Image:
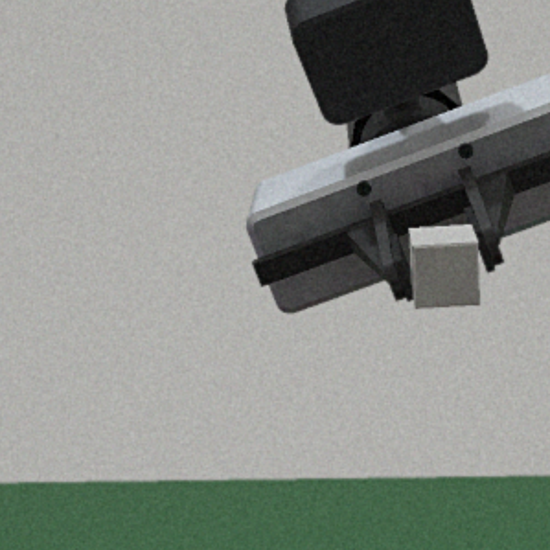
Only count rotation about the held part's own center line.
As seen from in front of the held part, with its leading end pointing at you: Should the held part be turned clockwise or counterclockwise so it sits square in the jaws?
counterclockwise
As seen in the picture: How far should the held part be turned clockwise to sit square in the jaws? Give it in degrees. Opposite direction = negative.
-17.0
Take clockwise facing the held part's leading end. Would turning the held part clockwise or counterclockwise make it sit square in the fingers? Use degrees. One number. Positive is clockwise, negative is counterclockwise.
-17.0
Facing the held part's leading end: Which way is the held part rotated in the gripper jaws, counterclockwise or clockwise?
clockwise
